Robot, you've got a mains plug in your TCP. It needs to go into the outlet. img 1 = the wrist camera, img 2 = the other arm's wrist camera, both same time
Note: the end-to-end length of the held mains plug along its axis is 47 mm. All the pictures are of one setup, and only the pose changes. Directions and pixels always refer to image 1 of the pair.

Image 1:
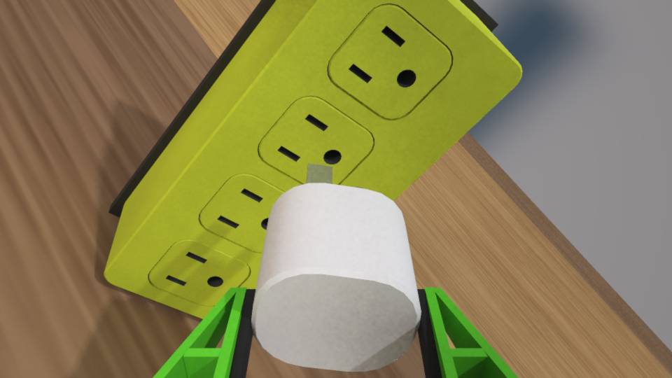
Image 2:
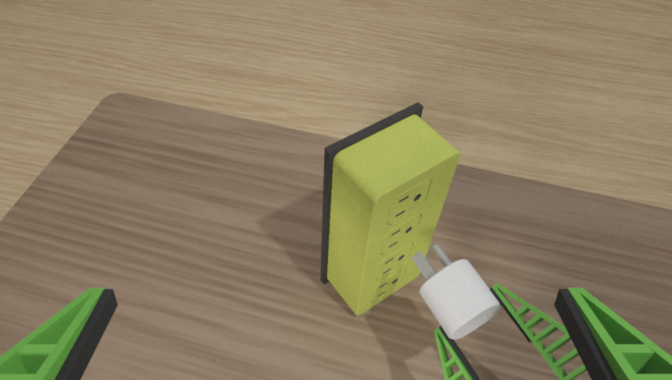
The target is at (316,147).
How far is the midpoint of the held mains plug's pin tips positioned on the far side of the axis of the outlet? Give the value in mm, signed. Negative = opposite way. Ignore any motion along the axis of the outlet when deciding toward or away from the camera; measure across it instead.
2.7

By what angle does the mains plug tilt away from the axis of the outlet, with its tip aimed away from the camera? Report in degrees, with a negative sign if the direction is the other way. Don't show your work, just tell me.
6

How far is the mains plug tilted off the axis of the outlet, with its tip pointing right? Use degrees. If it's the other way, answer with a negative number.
6

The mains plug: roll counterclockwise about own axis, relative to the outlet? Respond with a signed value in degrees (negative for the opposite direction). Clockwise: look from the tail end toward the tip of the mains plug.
30

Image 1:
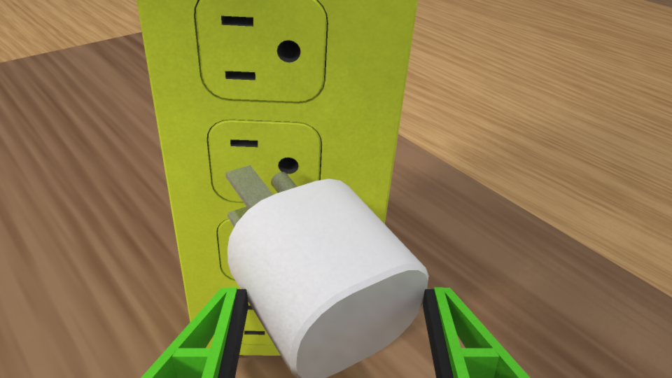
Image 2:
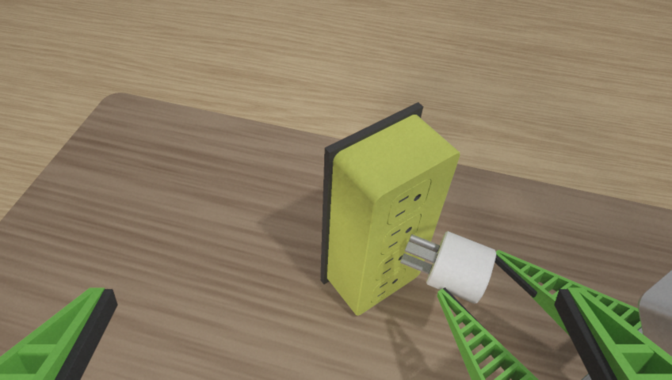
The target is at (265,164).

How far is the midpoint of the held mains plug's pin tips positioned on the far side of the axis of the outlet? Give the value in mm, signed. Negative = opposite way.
1.4

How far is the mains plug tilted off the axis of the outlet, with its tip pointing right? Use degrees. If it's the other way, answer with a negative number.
-31

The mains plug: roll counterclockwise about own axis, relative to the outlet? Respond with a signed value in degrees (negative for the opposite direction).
-1

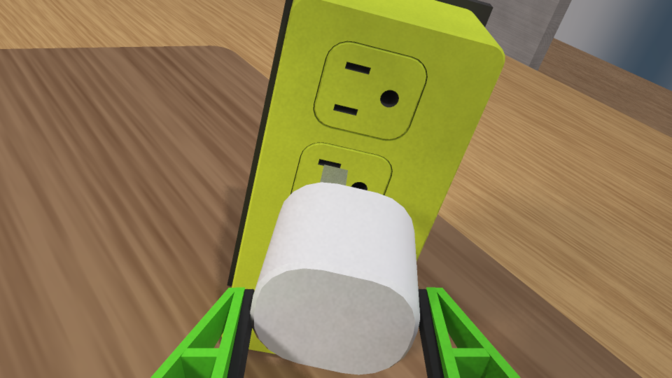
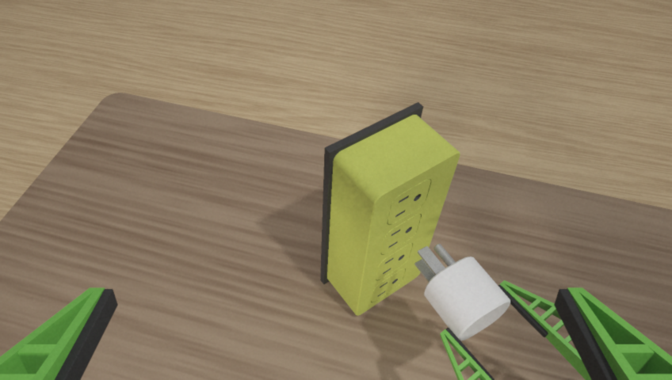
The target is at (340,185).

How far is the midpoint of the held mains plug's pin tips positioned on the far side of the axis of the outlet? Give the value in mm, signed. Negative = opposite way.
-10.7

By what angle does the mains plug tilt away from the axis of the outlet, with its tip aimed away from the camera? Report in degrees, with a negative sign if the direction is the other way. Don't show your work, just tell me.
2

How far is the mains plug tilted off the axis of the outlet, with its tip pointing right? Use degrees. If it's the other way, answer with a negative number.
5

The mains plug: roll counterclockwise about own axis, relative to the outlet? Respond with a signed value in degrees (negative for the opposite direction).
3
